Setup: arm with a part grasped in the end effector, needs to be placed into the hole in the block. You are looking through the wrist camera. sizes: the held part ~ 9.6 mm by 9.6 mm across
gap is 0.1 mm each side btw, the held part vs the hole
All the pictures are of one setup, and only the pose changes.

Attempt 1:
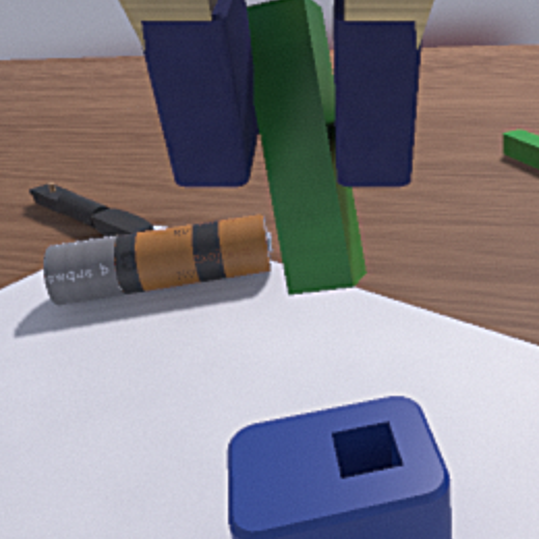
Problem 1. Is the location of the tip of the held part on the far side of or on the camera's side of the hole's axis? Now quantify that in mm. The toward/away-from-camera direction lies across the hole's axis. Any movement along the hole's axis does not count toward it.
3.6 mm to the far side

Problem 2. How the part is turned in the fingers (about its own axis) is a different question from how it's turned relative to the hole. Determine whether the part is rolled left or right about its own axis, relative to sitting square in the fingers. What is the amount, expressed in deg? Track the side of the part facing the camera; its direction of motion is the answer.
12.3 degrees left
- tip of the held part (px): [328, 283]
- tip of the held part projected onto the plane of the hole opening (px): [346, 434]
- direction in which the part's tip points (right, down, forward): [0.17, 0.98, 0.06]
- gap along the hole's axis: 28.9 mm

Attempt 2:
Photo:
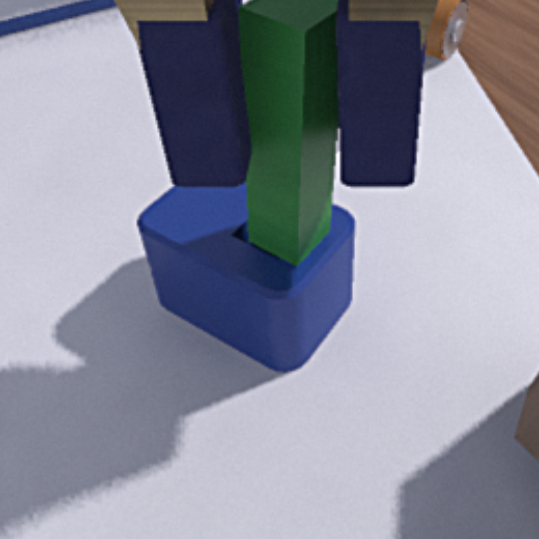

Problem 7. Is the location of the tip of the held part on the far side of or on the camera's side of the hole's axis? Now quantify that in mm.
2.4 mm to the camera's side

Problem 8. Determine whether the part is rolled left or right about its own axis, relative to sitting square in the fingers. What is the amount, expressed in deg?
30.8 degrees left
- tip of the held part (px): [289, 235]
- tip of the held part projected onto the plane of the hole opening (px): [290, 238]
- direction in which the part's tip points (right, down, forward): [-0.08, 0.73, 0.67]
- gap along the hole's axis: 0.5 mm

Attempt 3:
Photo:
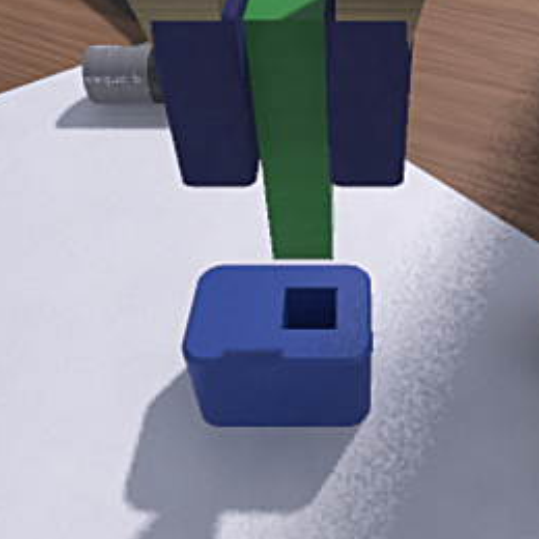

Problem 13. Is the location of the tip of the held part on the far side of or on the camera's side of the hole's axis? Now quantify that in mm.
0.0 mm

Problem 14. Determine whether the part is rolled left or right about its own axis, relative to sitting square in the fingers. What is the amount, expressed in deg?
0.0 degrees
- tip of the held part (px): [304, 238]
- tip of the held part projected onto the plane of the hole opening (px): [309, 307]
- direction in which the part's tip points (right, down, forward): [0.00, 0.75, 0.66]
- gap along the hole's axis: 17.9 mm

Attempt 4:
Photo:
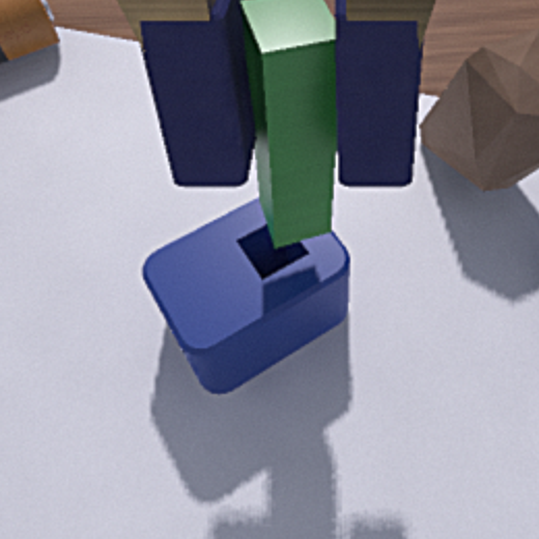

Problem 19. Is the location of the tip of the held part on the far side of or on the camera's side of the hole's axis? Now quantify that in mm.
1.1 mm to the camera's side

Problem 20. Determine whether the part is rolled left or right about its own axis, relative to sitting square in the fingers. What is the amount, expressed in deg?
20.5 degrees right
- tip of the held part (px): [294, 217]
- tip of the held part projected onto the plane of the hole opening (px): [298, 248]
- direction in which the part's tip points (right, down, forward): [-0.07, 0.59, 0.80]
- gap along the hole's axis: 10.6 mm

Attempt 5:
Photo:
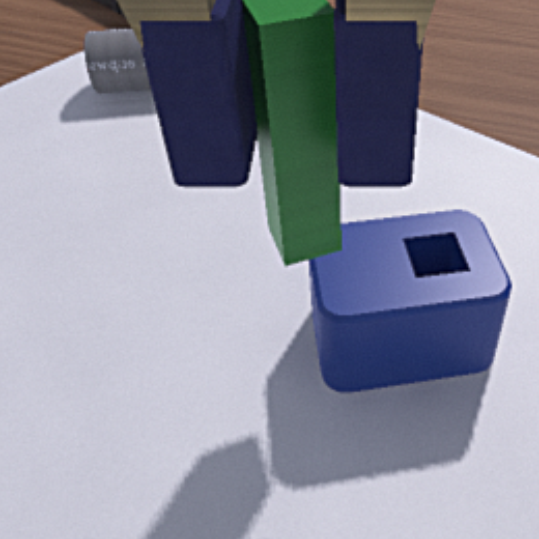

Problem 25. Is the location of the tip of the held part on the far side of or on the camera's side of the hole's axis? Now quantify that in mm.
4.9 mm to the camera's side

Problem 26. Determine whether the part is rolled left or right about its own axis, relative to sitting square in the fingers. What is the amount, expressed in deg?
21.6 degrees right
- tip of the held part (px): [304, 238]
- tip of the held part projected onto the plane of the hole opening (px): [306, 270]
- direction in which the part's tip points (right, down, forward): [0.00, 0.75, 0.66]
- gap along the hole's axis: 7.8 mm
